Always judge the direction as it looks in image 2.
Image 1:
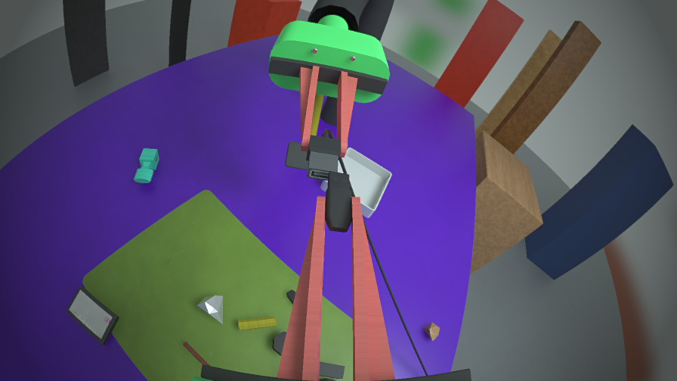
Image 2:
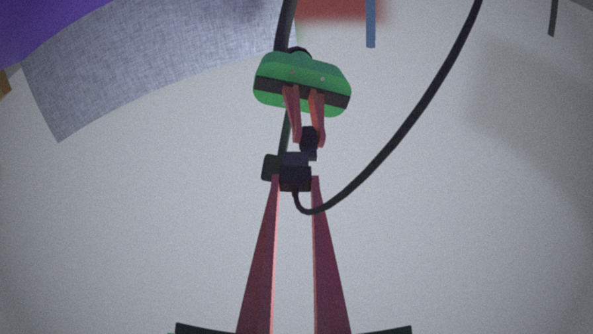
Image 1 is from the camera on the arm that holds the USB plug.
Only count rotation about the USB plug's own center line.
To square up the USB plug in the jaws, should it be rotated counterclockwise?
No
